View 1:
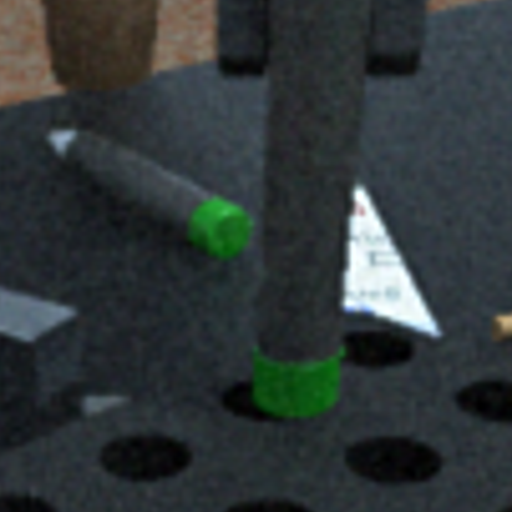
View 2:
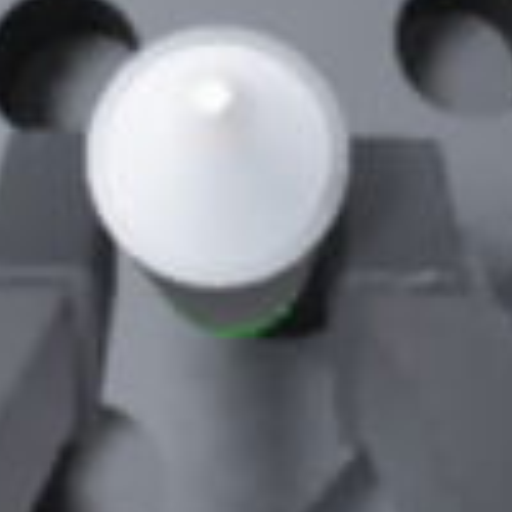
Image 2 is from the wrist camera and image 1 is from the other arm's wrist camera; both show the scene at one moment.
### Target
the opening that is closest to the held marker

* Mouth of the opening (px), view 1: (265, 399)
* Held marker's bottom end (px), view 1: (294, 400)
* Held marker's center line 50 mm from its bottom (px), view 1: (311, 142)
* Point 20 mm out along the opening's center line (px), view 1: (270, 304)
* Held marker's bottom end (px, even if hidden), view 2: (229, 258)
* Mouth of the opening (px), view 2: (282, 258)
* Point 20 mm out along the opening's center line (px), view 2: (286, 244)
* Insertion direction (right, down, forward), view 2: [0.00, 0.16, 0.99]
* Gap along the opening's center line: 0.1 mm
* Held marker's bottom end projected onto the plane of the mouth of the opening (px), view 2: (229, 258)
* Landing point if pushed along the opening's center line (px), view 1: (294, 400)
